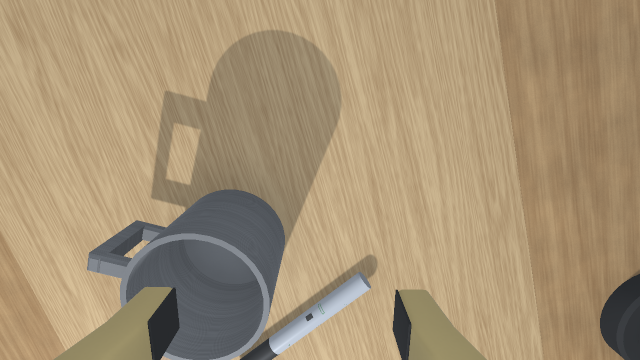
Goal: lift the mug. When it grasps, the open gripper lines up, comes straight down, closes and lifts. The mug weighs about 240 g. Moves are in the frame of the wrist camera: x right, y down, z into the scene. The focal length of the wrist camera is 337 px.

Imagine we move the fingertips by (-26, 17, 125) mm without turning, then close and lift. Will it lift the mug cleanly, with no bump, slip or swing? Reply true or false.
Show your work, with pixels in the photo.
Open fingertips: (216, 263) and (316, 264)
Their height above the table: 48 mm
Way in: clear.
The fingers overlap it by 40 mm from their tips.
Width at the pads: 5 mm
Once gripped, the pads press on it about 5° from head-on.
Weight: about 240 g
Center of mass: (212, 258), 46 mm horizontally from the middle of where it's gripped
The pads can hold that.
Answer: true

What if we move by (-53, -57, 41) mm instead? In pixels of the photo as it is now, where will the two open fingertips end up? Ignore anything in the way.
(96, 142) and (253, 144)

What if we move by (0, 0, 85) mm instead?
(240, 251) and (361, 252)

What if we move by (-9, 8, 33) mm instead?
(191, 297) and (356, 299)
